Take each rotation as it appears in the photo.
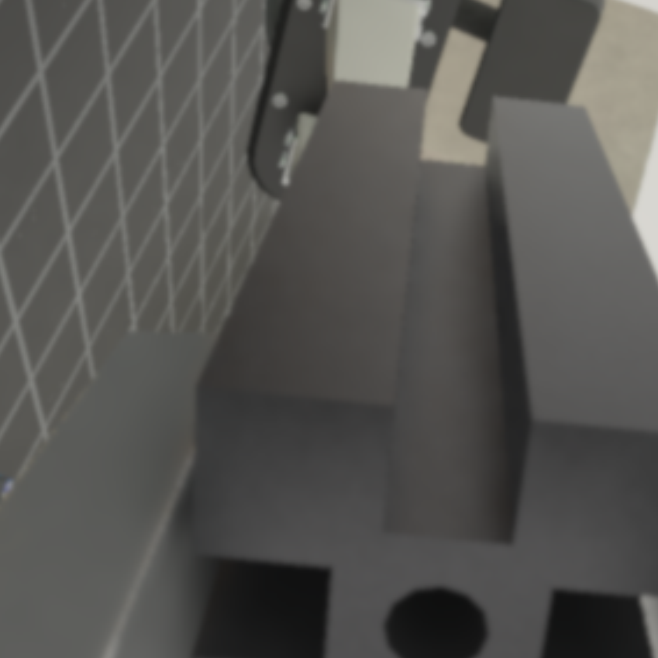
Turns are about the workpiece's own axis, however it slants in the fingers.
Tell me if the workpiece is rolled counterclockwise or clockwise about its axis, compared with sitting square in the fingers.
Clockwise

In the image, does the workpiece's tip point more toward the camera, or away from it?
Away
